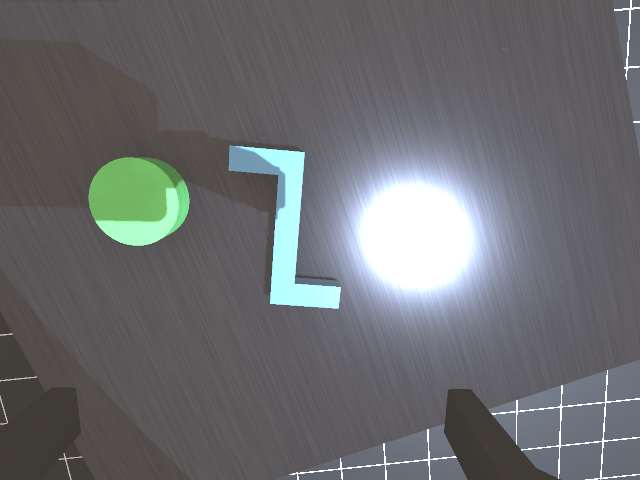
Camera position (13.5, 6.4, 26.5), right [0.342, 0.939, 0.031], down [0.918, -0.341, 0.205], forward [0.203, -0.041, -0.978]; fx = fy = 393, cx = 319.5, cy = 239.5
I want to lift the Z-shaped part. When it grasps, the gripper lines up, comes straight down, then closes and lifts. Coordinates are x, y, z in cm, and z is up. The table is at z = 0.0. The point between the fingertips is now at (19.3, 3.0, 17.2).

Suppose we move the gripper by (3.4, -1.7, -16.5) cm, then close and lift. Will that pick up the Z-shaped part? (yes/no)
no

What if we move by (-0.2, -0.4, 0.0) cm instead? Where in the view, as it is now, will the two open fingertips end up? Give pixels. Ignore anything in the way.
(61, 408) and (430, 409)

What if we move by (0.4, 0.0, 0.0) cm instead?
(86, 424) and (450, 424)
